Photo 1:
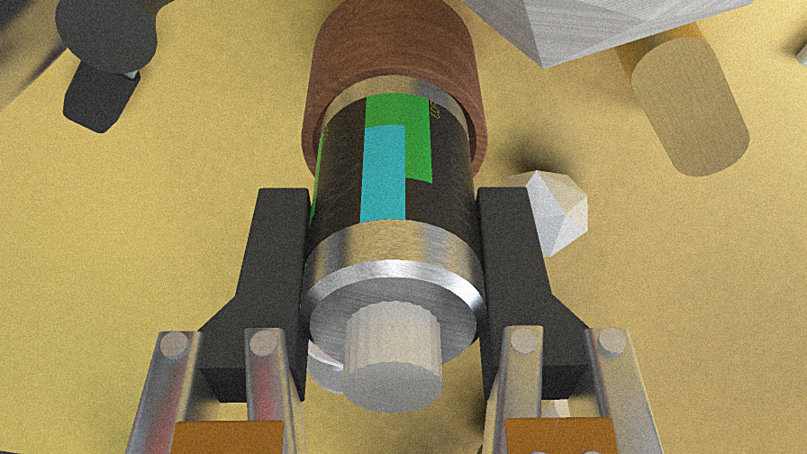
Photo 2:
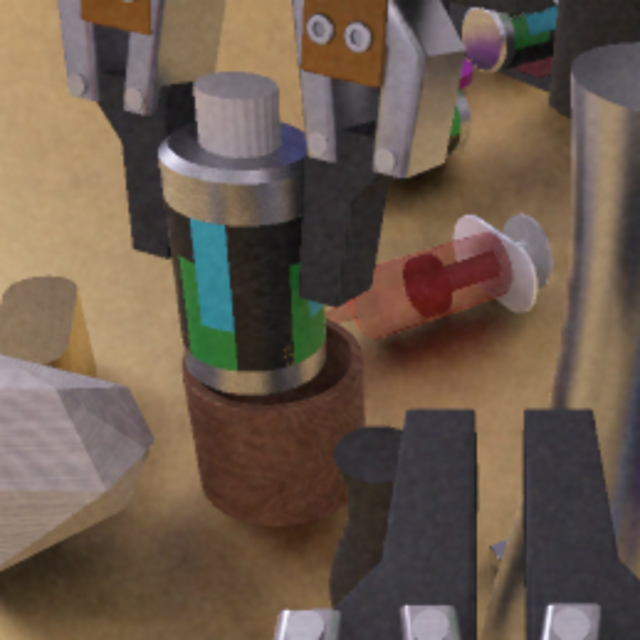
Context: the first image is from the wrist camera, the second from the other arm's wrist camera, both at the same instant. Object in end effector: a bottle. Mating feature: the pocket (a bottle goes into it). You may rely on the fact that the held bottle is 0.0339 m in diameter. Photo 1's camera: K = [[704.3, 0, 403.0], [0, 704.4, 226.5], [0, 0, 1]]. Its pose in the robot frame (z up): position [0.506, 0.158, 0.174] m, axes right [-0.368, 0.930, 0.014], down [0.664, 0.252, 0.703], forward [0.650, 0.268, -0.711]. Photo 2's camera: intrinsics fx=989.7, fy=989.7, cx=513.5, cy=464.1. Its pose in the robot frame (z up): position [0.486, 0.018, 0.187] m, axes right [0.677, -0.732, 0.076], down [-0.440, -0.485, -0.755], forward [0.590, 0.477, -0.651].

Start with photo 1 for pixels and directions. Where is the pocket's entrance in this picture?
[394, 147]
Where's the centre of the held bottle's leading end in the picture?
[394, 131]
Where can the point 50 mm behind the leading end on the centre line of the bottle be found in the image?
[393, 302]
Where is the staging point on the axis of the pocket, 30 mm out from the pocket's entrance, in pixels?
[395, 234]
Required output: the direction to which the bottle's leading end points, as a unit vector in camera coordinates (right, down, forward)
[0.00, -0.73, 0.68]
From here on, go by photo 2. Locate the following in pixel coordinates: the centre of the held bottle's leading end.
[257, 361]
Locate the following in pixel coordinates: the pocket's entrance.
[273, 357]
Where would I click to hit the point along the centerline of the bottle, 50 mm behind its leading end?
[242, 168]
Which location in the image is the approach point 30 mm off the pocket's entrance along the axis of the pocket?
[263, 252]
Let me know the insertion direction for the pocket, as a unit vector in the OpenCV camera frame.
[-0.08, 0.76, 0.65]
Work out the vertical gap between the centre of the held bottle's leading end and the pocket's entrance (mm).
3.1 mm
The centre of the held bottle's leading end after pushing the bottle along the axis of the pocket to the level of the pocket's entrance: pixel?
[258, 371]
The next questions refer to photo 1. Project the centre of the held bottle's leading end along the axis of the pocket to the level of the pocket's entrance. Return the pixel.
[394, 123]
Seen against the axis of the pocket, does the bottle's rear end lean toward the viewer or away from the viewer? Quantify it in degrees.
Away, 2°
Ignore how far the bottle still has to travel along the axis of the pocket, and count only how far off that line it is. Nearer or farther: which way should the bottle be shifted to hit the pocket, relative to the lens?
Farther
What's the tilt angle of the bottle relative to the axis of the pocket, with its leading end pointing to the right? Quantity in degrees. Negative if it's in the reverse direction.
+1
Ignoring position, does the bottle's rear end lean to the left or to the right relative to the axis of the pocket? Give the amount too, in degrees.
Left, 1°
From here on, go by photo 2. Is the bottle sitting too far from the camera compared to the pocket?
No
